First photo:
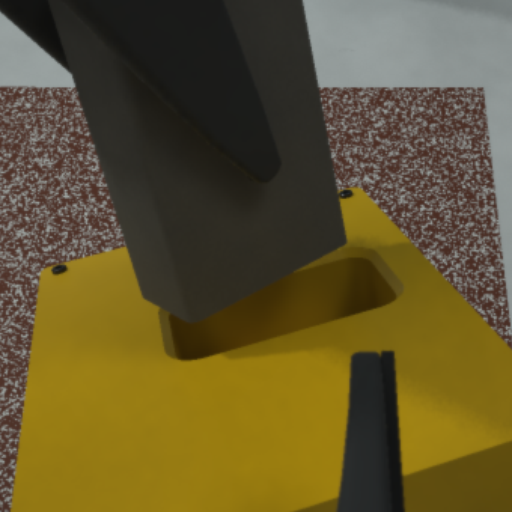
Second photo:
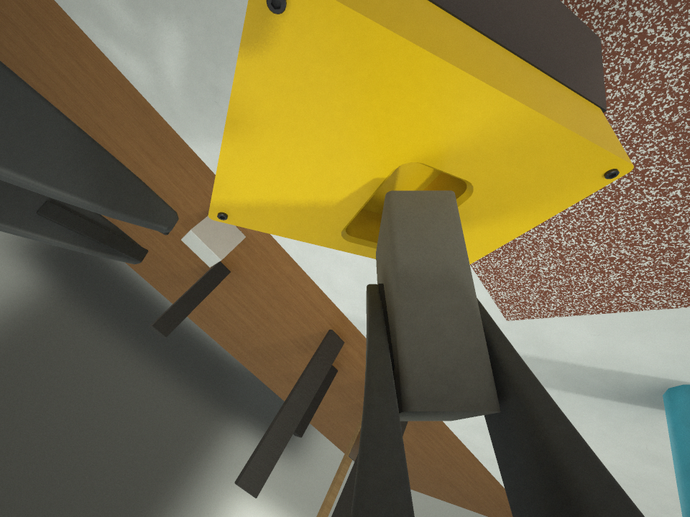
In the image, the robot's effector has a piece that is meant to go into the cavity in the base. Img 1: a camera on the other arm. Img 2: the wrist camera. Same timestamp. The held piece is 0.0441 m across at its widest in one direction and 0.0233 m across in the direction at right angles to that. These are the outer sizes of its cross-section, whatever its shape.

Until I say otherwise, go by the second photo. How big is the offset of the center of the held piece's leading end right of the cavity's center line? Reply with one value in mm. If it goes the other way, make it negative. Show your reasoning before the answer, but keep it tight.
Leading end at [409, 228], cavity at [400, 215]
Gap along the axis ≈ 9.9 mm
Pushed straight in, it lands at [407, 208]
Its miss has a component of 7.4 px right
Scale that way ≈ 2.49 px/mm
Offset = 7.4 / 2.49 = 3.0 mm
Final answer: 3.0
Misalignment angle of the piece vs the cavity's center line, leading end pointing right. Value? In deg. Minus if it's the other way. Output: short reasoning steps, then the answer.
Leading end at [409, 228]
50 mm back along its center line: [425, 360]
If it were straight, that would be at [425, 360]
The difference has a component of 0.0 px left
At about 3.27 px/mm, that's 0.0 / 3.27 = 0.0 mm
Its tail end leans asin(0.0 / 50) = 0° that way
Final answer: 0
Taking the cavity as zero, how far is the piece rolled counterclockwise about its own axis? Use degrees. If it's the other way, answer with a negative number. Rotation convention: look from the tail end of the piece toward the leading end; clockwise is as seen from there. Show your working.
Across its leading end, its midline runs from [379, 228] to [439, 228]
Matched to the cavity, that would run from [384, 220] to [433, 235]
So it's rolled about 26° counterclockwise
Final answer: 26
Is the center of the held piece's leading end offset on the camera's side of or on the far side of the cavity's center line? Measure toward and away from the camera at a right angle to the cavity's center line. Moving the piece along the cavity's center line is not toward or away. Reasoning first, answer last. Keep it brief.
The second photo: leading end at [409, 228], cavity at [400, 215]
The first photo: leading end at [246, 268], cavity at [278, 298]
Let g be the gap along the axis, d the offset away from the second photo's camera, and s the offset to the right in the second photo
s ≈ 3.0 mm
In the second photo it looks 5.3 mm out along the axis: 0.81 g + 0.59 d - 0.01 s = 5.3
In the first photo it looks -5.3 mm across the axis (right is positive): 0.72 d - 0.69 s = -5.3
Solving: g = 9.8 mm, d = -4.5 mm
Final answer: camera's side
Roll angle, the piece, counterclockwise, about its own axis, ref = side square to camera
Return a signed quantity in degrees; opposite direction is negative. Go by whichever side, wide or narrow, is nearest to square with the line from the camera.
-13
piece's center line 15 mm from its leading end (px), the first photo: [231, 207]
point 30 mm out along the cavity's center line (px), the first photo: [250, 179]
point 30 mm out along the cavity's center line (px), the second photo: [407, 281]
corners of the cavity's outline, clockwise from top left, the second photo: [405, 162], [475, 188], [397, 251], [341, 237]
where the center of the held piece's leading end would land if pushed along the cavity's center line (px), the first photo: [256, 305]
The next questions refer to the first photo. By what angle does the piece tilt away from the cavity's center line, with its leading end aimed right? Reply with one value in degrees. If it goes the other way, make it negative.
0
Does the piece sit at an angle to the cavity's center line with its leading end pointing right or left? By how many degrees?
0°
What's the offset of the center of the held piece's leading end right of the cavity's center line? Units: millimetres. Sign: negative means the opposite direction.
-5.3
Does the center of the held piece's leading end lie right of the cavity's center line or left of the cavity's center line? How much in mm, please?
5.3 mm left
